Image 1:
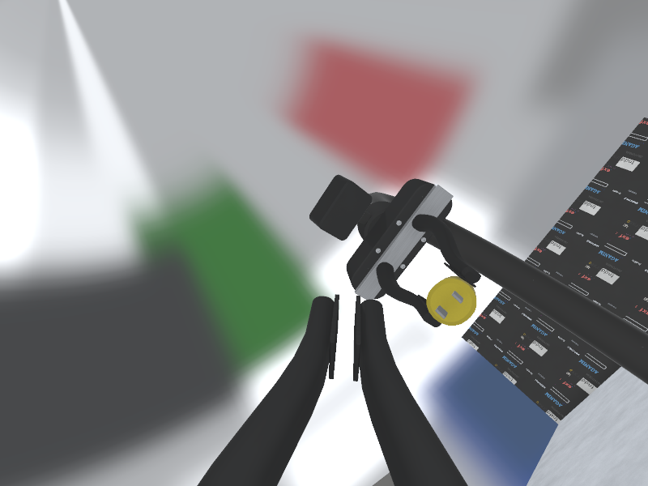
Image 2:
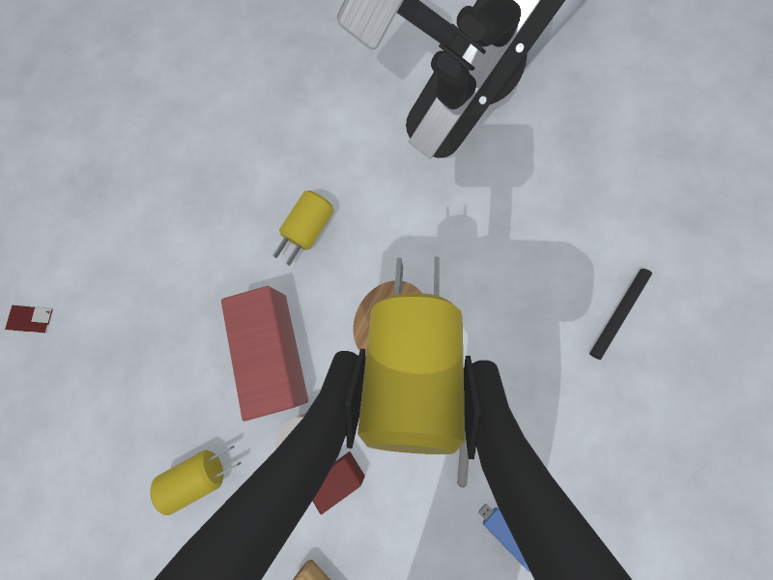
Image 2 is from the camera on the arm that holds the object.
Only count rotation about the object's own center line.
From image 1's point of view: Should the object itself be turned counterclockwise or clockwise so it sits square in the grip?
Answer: Counterclockwise

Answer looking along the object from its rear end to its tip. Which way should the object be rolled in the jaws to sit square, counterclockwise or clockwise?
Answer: Clockwise

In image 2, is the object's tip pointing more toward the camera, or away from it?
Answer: Away
